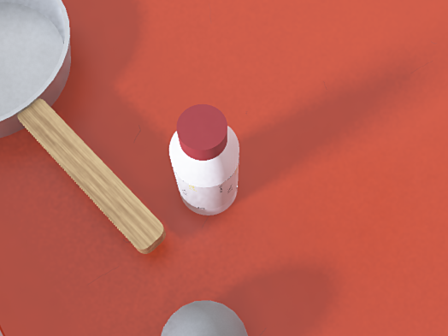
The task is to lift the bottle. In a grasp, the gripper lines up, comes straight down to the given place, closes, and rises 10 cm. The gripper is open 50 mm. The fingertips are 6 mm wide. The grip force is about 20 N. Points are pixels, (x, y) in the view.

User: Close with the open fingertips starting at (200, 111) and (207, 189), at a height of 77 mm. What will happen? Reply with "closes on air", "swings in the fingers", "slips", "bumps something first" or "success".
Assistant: success
